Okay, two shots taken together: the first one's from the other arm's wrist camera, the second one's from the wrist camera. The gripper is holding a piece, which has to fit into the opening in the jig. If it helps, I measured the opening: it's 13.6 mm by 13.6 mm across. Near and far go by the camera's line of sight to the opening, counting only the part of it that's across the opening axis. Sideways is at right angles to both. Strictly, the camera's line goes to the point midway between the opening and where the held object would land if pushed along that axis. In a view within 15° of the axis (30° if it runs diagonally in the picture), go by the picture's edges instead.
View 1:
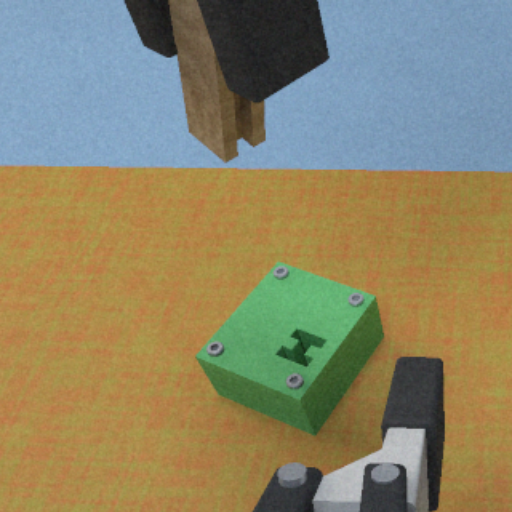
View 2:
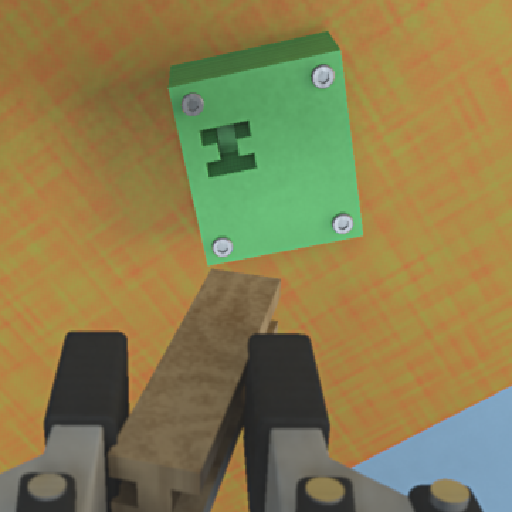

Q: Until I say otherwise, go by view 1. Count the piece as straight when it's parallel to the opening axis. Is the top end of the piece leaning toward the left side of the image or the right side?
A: Right side
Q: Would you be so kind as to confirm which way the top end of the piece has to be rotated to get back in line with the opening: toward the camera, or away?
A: Away
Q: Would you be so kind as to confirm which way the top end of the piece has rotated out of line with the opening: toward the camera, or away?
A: Toward
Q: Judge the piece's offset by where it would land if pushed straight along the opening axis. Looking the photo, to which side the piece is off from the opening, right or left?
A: Right
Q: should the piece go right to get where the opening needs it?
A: no
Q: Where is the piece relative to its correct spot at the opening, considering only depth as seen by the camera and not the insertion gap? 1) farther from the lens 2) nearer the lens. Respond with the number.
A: 1
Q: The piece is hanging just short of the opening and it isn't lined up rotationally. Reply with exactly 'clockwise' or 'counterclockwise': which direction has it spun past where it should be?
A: clockwise
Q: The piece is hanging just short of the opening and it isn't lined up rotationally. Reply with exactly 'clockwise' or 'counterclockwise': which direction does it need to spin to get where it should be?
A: counterclockwise
